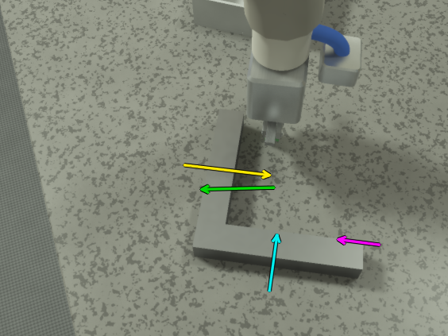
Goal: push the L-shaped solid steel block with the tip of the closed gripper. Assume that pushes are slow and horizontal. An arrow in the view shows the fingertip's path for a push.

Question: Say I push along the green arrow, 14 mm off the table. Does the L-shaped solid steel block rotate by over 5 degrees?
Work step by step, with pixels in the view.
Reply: The push goes from [273, 187] to [201, 189].
In the view, it goes mostly left.
The center of mass is at [250, 210].
The push's line passes above the center of mass.
Pushing left, above the center of mass, turns it counterclockwise.
Answer: Yes
